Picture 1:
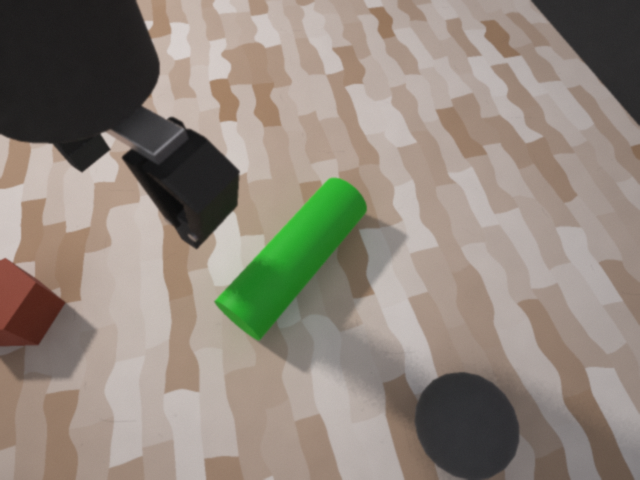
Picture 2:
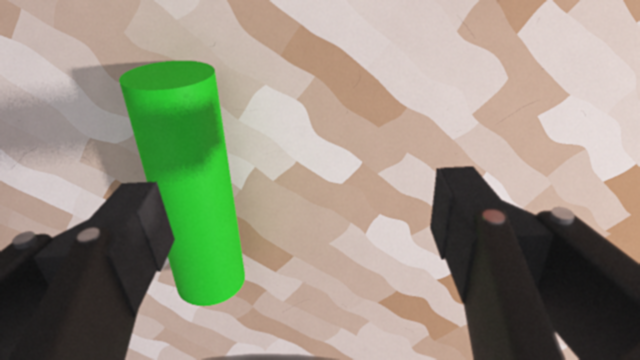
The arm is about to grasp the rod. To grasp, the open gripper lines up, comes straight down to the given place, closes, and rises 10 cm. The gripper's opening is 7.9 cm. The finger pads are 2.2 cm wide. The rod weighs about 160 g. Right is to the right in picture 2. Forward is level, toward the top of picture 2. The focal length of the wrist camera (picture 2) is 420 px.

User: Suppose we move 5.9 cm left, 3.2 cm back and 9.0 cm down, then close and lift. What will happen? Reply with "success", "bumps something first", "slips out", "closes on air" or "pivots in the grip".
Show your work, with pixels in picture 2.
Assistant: Open fingertips: (117, 157) and (269, 149)
Their height above the table: 1.5 cm
Way in: clear.
The fingers overlap it by 2.6 cm from their tips.
Width at the pads: 4.2 cm
Once gripped, the pads press on it head-on.
Weight: about 160 g
Center of mass: (193, 192), 2.1 cm horizontally from the middle of where it's gripped
The pads can hold that.
Answer: success
